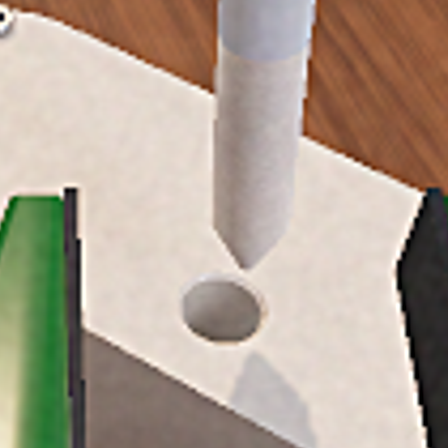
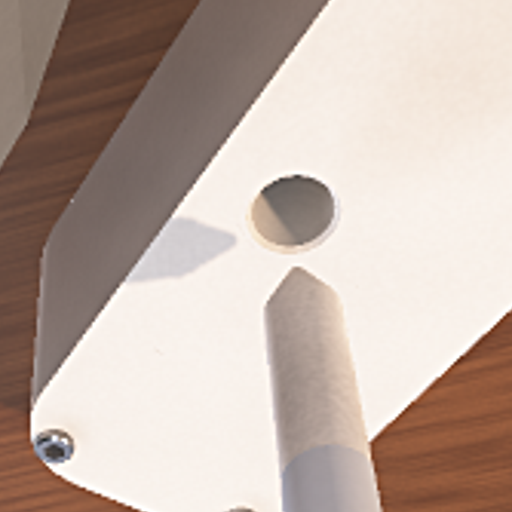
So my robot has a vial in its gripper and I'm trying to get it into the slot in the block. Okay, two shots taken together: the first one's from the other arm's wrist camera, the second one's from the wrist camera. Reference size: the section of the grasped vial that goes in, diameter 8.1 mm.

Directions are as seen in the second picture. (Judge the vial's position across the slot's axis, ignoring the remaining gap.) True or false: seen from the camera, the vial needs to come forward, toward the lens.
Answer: True

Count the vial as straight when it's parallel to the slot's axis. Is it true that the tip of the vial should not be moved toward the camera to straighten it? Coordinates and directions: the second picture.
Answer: No
